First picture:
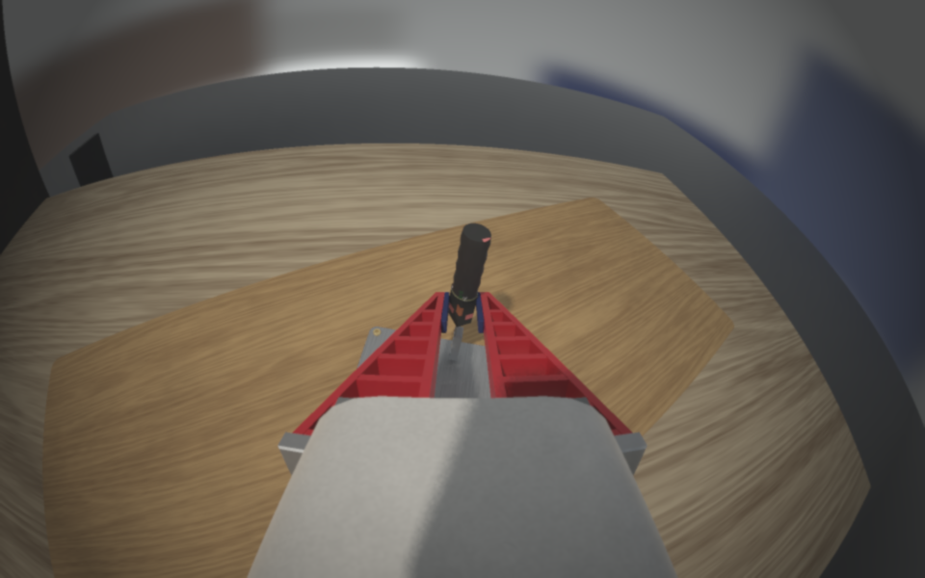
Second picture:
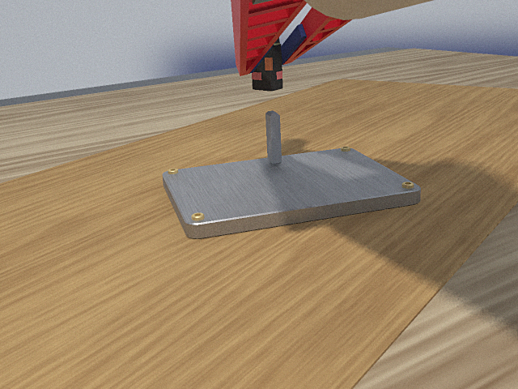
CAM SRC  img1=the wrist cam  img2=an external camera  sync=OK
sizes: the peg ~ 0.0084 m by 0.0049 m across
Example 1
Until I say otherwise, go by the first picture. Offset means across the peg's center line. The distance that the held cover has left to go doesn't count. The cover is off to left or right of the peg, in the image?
Left

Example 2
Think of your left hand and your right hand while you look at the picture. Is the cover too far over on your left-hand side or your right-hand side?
It's too far over on the left-hand side.

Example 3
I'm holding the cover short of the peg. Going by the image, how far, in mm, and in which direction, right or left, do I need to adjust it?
1.7 mm, right

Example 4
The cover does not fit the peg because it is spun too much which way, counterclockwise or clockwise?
counterclockwise

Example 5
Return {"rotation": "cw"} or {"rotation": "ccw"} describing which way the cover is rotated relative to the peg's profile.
{"rotation": "ccw"}

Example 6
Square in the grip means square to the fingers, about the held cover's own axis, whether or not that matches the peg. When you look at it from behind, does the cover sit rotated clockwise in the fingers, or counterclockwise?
counterclockwise
